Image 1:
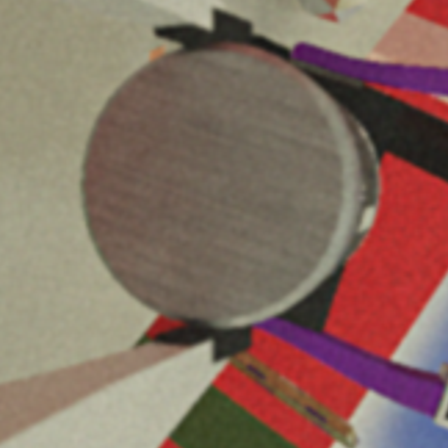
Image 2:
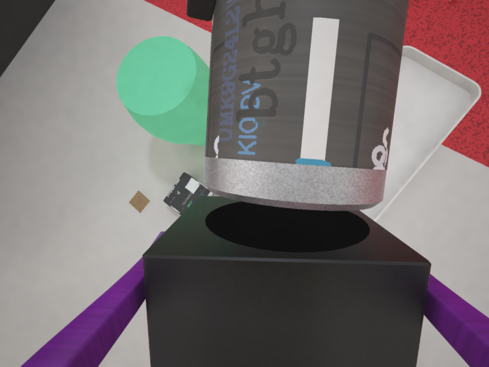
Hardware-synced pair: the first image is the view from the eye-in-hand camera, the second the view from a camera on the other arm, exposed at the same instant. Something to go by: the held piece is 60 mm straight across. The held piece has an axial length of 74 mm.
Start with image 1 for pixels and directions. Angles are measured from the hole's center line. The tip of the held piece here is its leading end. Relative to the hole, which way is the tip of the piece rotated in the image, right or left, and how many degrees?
Right, 3 degrees
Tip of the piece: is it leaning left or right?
Right.
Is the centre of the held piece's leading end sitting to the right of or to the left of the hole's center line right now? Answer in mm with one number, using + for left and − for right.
-8.9
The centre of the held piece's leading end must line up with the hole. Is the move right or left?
left
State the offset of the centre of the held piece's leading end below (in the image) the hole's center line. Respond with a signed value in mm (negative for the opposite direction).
2.7
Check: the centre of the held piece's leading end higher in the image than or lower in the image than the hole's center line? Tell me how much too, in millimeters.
2.7 mm lower
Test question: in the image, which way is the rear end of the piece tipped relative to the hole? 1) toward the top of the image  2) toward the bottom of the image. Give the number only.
1
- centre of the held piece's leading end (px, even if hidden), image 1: [280, 185]
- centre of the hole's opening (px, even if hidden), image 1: [258, 173]
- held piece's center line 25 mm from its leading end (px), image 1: [262, 185]
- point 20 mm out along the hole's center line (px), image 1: [246, 177]
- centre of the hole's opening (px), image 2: [283, 217]
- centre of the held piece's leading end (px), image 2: [287, 193]
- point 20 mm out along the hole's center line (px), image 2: [285, 168]
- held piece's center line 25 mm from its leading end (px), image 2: [294, 122]
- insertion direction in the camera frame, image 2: [0.00, 0.98, 0.18]
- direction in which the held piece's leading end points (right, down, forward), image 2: [-0.07, 0.99, 0.10]
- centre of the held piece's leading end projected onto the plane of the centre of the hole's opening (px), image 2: [286, 225]
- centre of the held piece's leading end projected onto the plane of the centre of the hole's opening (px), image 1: [286, 182]
